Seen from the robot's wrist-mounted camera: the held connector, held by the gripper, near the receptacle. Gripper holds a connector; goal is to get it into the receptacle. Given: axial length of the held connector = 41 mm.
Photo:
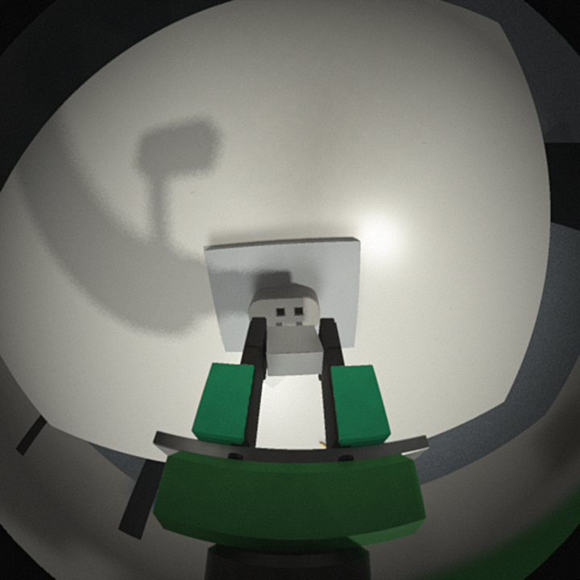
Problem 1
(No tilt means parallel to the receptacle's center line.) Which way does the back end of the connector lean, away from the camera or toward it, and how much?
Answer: Toward the camera, 6 degrees.

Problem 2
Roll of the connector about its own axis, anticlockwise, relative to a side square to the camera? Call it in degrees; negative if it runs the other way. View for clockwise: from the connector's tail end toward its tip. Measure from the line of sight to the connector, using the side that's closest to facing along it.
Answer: -8

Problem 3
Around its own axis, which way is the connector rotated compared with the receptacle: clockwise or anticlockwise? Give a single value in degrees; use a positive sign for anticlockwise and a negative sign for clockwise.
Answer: -4

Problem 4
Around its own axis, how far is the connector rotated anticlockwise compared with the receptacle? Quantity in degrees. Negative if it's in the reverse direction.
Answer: -4

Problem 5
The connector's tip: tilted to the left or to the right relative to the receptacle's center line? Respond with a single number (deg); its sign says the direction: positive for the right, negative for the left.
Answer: -5

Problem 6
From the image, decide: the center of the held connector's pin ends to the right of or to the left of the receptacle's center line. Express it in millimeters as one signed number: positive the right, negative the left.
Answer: 0

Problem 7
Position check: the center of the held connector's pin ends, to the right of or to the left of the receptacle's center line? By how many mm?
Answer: 0 mm
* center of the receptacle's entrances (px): (289, 311)
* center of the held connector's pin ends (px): (288, 324)
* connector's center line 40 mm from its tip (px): (295, 363)
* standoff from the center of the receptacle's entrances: 15 mm
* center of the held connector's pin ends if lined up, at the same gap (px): (289, 323)
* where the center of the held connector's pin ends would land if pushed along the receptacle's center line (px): (289, 312)
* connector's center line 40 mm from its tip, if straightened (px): (287, 369)
